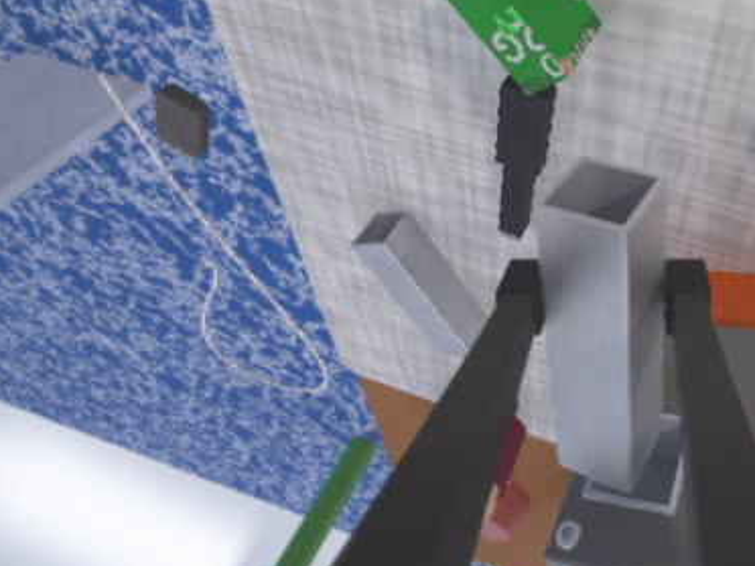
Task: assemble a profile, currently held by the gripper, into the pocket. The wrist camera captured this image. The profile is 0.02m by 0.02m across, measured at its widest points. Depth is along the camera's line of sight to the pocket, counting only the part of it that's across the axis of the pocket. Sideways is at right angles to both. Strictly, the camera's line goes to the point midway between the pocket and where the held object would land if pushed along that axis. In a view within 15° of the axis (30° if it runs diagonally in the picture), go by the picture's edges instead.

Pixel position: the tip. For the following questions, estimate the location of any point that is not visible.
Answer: [611, 444]
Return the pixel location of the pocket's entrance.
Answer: [639, 455]
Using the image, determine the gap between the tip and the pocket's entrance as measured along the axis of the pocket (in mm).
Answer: 3.8 mm
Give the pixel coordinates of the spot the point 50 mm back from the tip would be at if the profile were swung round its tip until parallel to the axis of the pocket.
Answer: [547, 321]
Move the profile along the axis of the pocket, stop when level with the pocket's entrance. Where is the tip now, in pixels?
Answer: [615, 451]
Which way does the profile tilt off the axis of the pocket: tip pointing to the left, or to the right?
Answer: Left
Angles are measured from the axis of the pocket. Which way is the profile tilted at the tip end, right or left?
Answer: Left
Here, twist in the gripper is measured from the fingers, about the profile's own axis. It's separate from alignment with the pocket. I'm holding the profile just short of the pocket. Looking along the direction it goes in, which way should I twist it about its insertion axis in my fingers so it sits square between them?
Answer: Counterclockwise
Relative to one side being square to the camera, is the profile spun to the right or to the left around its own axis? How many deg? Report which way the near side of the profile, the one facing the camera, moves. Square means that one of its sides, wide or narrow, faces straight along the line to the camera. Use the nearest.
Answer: Left, 27°
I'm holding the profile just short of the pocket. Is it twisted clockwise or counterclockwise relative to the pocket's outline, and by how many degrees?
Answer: Clockwise, 6 degrees.
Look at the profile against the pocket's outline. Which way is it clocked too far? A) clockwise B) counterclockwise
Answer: A
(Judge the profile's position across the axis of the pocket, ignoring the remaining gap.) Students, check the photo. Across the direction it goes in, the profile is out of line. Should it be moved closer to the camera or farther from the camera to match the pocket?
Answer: Closer
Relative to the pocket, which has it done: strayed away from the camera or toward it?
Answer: away
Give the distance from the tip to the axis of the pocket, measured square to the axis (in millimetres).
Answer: 6.6 mm
